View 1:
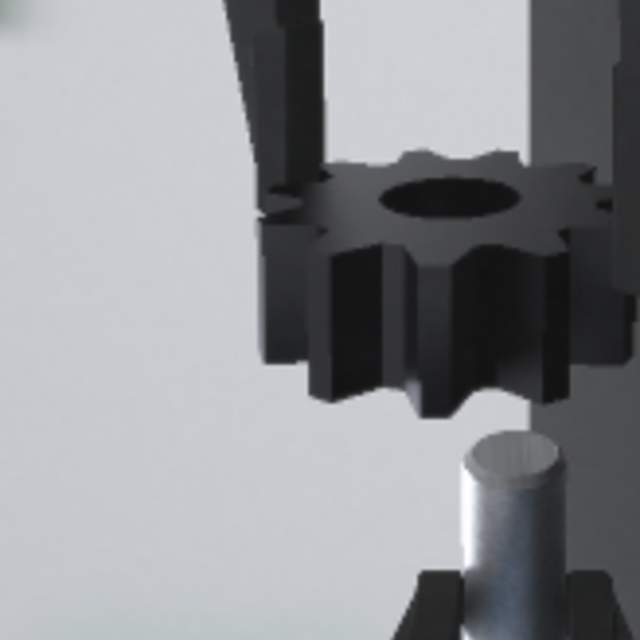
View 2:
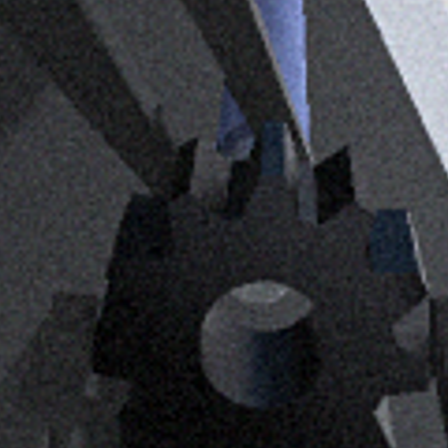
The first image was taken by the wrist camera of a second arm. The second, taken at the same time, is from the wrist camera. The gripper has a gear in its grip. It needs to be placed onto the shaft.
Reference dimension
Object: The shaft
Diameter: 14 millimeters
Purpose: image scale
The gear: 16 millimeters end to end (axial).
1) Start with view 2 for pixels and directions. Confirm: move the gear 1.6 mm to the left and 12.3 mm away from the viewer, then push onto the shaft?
Yes. It's already straight, so go ahead.
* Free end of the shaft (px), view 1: [515, 452]
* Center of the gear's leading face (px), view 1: [450, 325]
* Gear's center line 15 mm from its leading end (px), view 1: [450, 208]
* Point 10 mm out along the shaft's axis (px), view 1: [515, 381]
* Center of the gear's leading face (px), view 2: [265, 273]
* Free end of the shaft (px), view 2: [255, 269]
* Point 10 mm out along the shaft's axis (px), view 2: [253, 305]
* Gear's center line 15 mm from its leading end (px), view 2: [263, 338]
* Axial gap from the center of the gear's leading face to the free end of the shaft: 22.0 mm
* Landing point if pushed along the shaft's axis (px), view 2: [268, 199]
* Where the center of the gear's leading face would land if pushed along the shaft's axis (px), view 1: [451, 492]

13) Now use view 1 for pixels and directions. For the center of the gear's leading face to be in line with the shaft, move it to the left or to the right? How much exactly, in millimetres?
Right, 8.3 mm

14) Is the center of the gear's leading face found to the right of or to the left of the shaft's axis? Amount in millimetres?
Left, 8.3 mm
